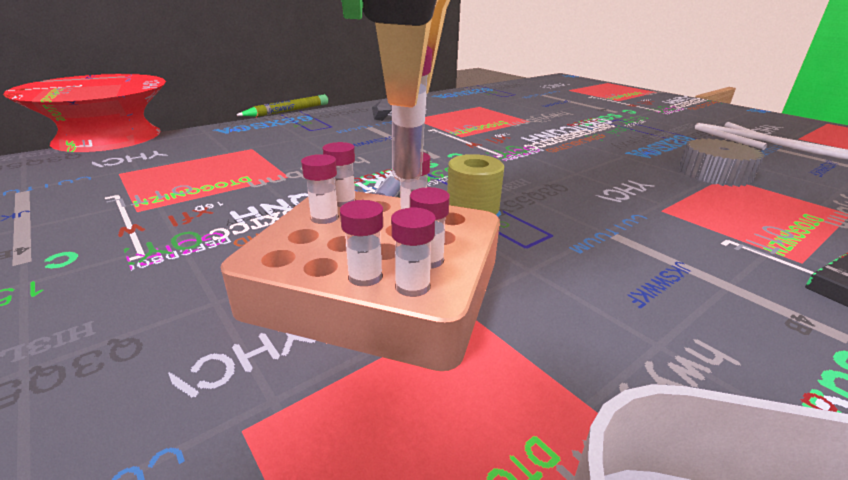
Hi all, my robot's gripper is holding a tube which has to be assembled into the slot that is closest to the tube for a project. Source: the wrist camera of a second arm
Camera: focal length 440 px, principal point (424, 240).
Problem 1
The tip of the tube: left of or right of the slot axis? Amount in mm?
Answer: right, 3 mm

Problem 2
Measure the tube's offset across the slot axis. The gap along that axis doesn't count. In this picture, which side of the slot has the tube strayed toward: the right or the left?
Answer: It has strayed toward the right.

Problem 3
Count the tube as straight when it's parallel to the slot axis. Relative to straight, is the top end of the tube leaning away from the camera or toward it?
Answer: It leans 11.2 degrees toward the camera.

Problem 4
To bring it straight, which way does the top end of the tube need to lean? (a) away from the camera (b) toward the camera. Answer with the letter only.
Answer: a
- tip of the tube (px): (406, 174)
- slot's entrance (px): (400, 230)
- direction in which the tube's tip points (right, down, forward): [-0.05, 0.75, 0.66]
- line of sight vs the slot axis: 61.0°
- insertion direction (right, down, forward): [-0.02, 0.86, 0.50]
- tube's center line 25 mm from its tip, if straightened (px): (406, 106)
